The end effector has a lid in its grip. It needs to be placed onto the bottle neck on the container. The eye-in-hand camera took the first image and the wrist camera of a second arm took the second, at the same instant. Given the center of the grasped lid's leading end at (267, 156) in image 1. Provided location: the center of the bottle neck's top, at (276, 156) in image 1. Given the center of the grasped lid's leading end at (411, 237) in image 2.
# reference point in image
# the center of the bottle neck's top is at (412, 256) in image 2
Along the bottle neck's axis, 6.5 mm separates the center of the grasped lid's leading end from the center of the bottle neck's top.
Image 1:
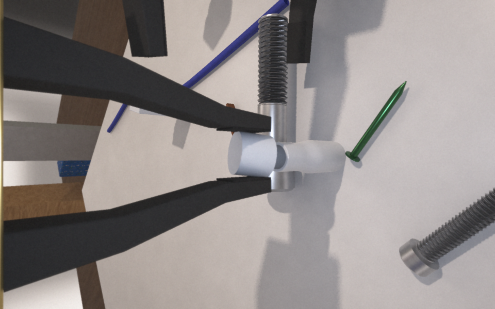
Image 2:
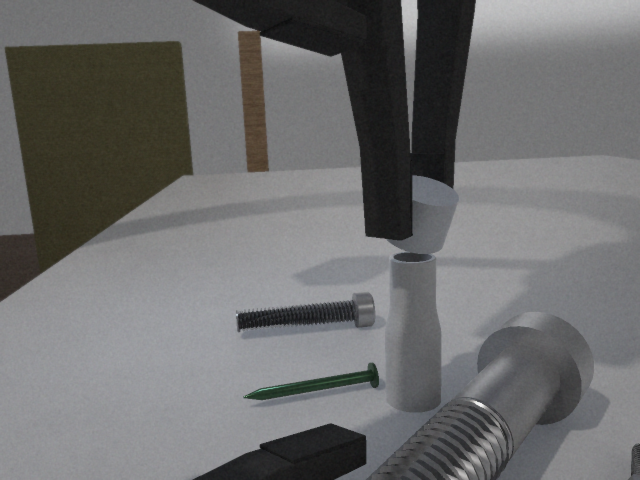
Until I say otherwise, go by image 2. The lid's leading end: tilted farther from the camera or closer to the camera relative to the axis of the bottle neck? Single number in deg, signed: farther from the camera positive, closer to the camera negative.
16
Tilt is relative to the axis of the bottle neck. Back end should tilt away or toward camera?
away
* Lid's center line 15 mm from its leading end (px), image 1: (237, 153)
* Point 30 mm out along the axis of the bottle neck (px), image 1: (228, 157)
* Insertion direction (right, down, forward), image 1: [0.74, 0.00, 0.67]
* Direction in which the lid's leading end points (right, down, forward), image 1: [0.93, 0.11, 0.36]
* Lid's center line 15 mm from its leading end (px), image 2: (424, 194)
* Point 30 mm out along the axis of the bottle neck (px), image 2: (412, 161)
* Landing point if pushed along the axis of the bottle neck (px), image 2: (412, 257)
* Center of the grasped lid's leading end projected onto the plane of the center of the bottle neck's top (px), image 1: (276, 156)
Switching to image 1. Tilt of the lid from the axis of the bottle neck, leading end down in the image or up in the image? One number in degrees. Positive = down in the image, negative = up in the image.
6
